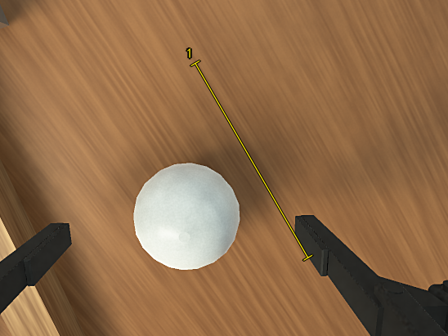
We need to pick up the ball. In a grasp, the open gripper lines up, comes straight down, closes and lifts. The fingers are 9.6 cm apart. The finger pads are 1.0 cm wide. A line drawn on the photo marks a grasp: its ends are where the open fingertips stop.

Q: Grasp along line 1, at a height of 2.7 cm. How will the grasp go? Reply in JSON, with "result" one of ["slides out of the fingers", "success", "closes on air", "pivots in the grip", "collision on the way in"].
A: {"result": "closes on air"}
